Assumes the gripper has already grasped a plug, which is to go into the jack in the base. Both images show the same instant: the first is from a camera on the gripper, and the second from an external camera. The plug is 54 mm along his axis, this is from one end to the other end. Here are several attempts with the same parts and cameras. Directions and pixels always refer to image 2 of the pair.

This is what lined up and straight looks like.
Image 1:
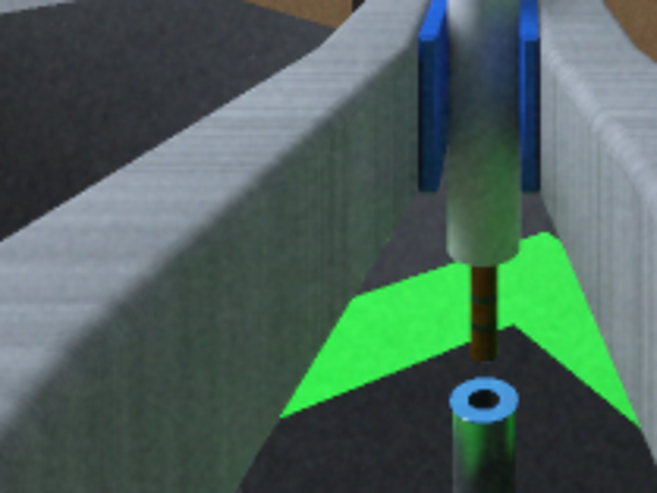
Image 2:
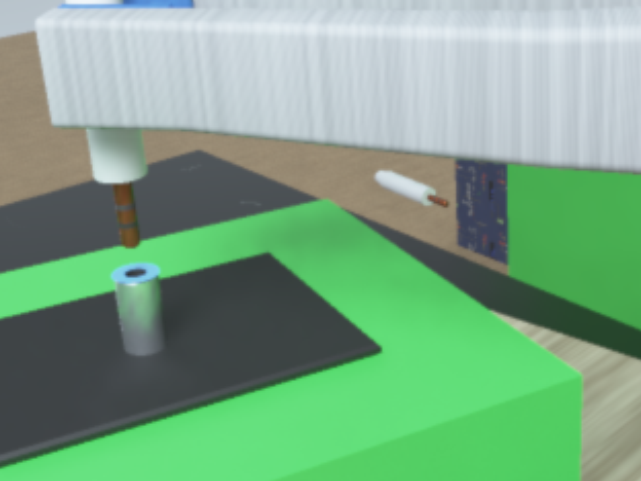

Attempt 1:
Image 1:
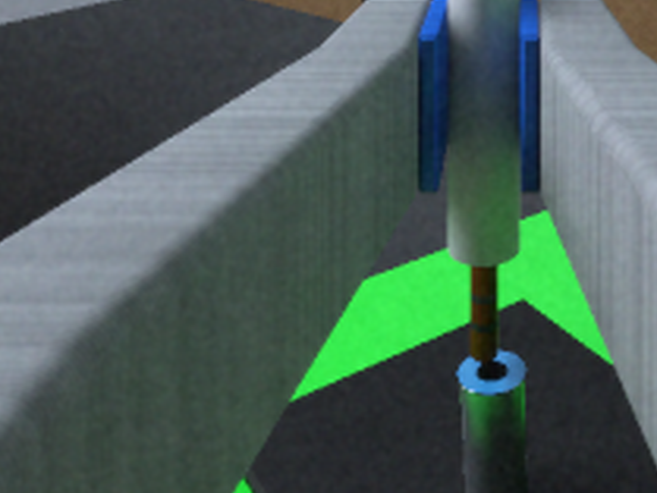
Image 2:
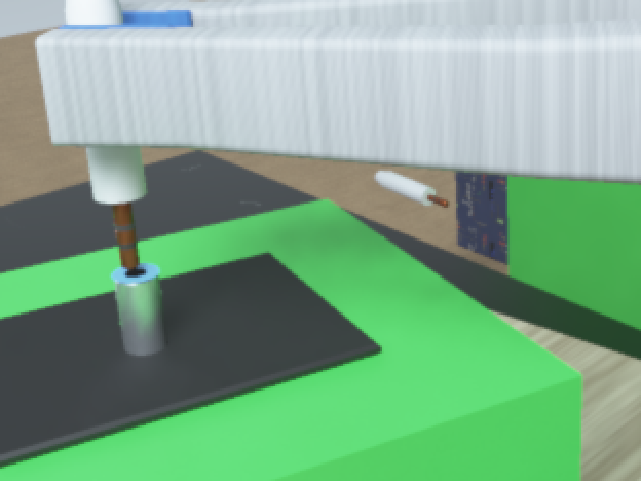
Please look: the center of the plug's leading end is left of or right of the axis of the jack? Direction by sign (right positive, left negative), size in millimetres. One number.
-0.7
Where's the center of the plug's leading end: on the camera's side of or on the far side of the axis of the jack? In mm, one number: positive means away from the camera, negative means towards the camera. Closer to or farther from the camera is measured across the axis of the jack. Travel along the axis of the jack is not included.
-0.8
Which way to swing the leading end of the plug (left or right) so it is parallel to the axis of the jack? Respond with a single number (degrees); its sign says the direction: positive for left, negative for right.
-0.3
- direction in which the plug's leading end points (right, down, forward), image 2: [0.03, 0.92, 0.39]

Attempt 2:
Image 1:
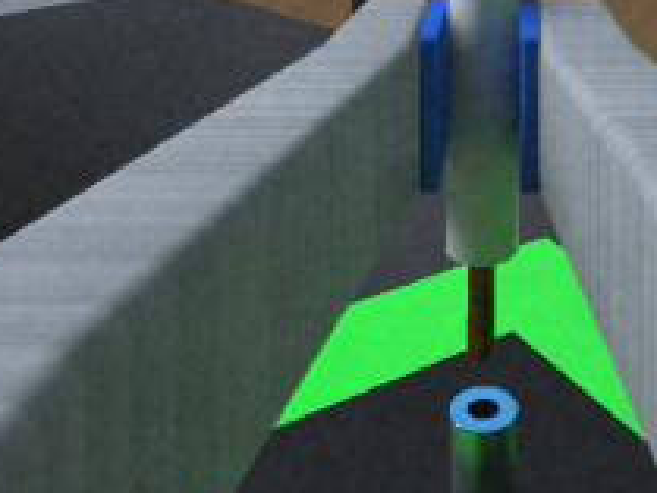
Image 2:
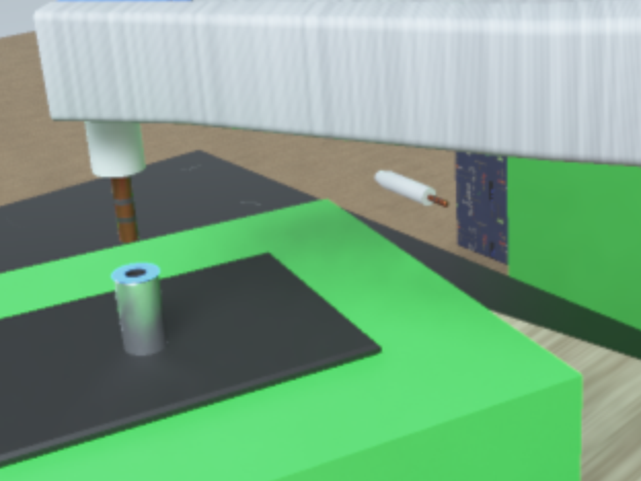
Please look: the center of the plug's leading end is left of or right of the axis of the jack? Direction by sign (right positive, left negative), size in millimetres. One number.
-0.2
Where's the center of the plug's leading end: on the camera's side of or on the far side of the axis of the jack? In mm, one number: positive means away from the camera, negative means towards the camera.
-0.3
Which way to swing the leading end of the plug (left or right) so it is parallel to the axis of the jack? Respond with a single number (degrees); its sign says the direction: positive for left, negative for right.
-0.2
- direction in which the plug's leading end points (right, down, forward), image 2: [0.02, 0.91, 0.42]

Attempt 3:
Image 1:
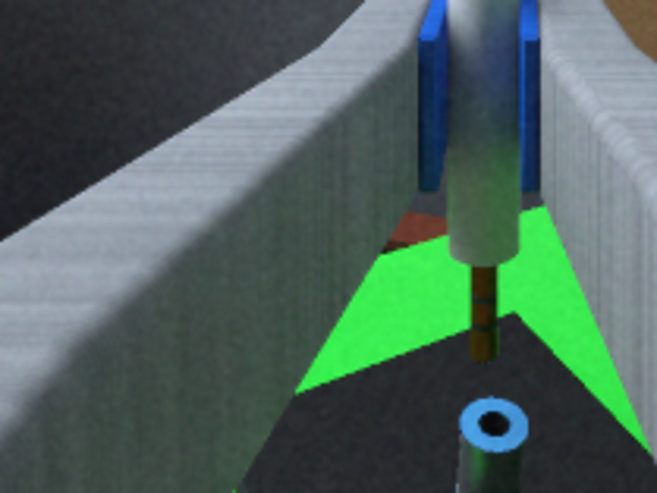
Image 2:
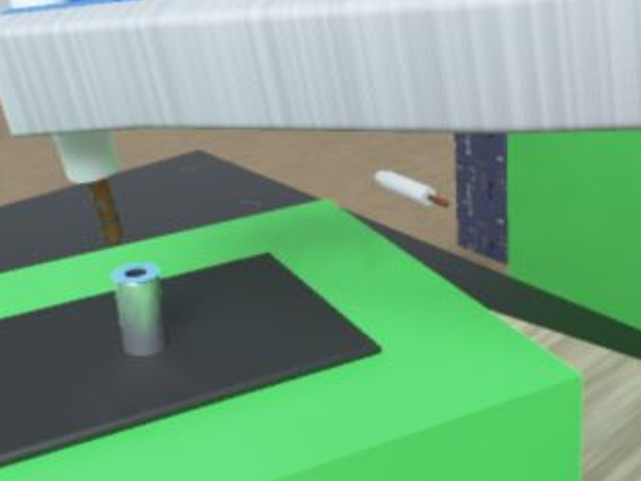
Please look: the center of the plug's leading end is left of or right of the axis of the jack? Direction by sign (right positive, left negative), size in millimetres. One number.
-2.6
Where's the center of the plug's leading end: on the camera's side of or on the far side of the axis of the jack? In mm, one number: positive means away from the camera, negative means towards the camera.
-1.2
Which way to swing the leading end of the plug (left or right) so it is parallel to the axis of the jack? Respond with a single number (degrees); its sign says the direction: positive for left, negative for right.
+7.6
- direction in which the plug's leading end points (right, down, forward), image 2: [0.13, 0.85, 0.50]

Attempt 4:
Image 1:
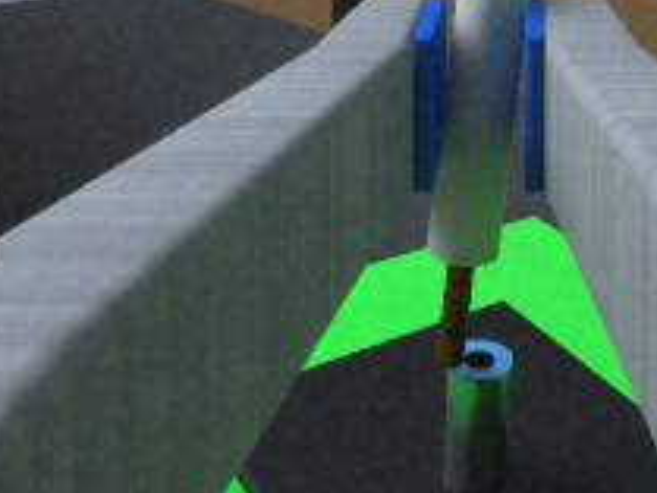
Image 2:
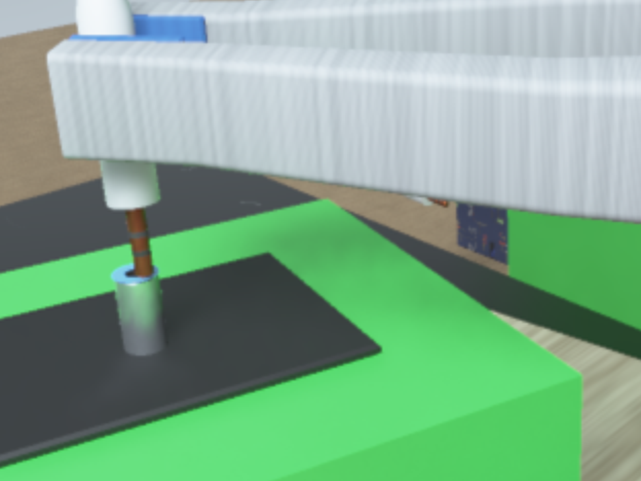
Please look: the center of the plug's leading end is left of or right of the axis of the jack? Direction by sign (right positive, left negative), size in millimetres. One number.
+1.6
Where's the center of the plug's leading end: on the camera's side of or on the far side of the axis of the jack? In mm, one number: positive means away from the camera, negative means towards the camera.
-4.6
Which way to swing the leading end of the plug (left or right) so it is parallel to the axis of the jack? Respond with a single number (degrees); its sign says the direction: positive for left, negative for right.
+0.5
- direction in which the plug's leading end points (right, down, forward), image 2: [0.06, 0.94, 0.35]

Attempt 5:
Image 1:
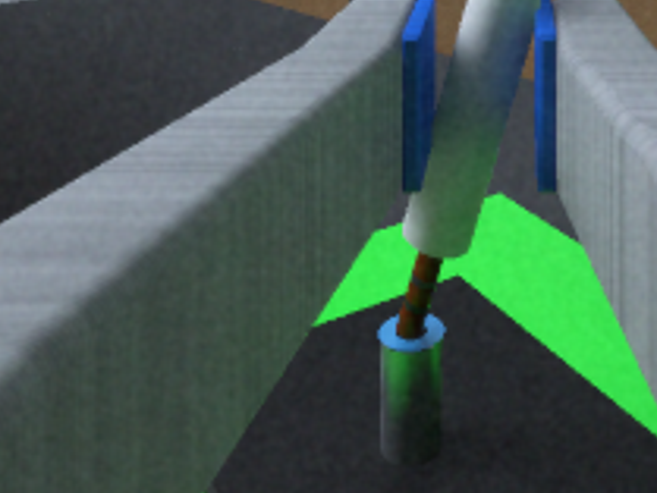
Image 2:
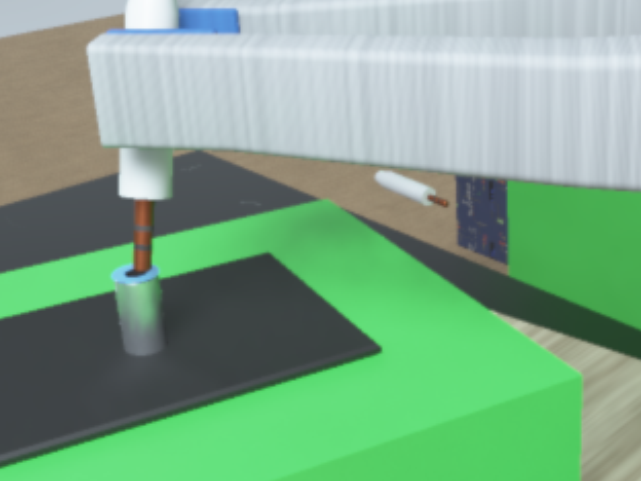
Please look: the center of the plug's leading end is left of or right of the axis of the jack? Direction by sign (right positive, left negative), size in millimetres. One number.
+1.2
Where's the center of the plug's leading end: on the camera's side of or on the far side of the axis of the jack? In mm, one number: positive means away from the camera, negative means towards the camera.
-0.8
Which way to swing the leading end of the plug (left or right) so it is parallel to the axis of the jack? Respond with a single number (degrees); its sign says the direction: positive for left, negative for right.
-10.3
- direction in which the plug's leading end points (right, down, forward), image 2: [-0.08, 0.98, 0.17]
